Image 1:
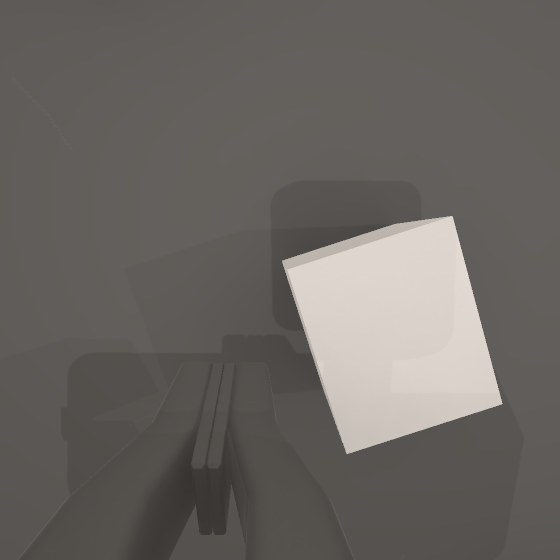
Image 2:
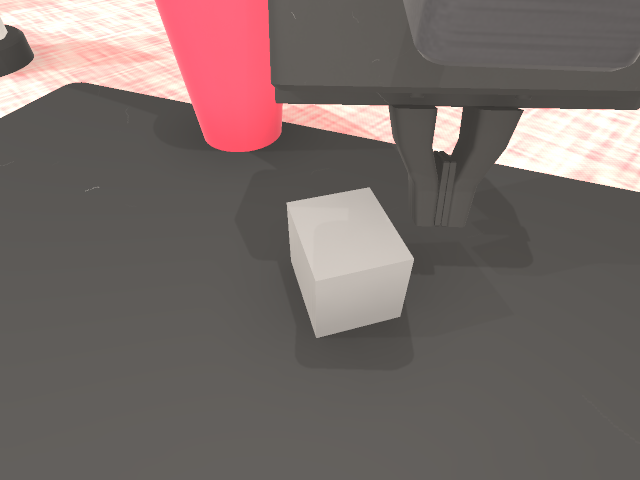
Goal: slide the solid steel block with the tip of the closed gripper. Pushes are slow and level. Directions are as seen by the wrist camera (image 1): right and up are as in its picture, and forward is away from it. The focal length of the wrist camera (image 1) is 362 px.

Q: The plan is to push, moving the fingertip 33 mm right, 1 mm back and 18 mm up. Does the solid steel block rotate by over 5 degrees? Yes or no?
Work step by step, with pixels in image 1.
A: The push goes from (226, 394) to (365, 319).
In image 1, it goes mostly right.
The center of mass is at (374, 320). Projected to the push's height, it's at (387, 331).
The push's line passes above the center of mass.
Pushing right, above the center of mass, turns it clockwise.
Answer: Yes
